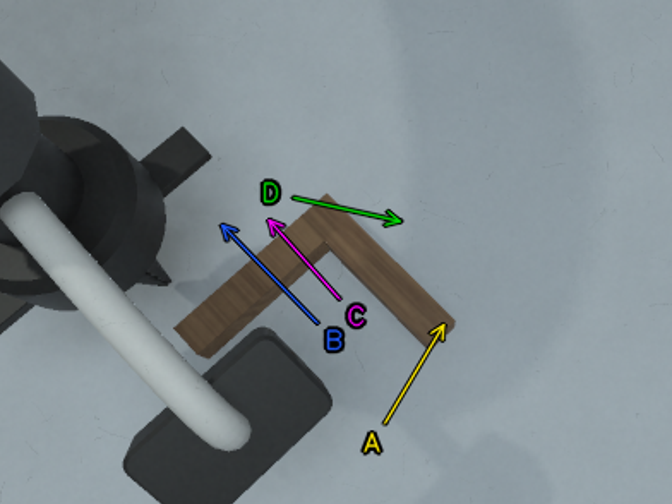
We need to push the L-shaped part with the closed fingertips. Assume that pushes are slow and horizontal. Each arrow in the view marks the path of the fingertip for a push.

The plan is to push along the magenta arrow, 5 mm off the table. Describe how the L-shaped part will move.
It slides along with almost no turn.
